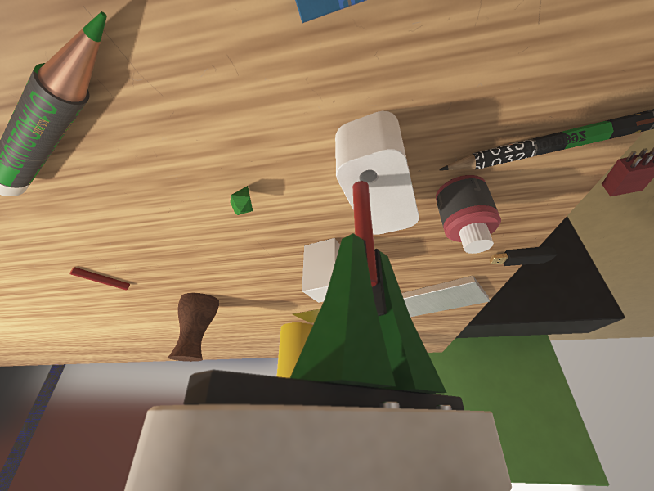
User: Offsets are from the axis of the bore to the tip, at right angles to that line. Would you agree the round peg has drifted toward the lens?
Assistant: No
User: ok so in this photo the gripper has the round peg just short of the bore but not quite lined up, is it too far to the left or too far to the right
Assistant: too far to the left
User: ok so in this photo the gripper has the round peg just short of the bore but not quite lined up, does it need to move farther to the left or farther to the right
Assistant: farther to the right
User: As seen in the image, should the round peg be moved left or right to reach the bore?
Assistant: Right
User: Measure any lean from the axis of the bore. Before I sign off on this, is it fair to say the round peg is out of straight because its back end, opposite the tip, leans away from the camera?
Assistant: Yes
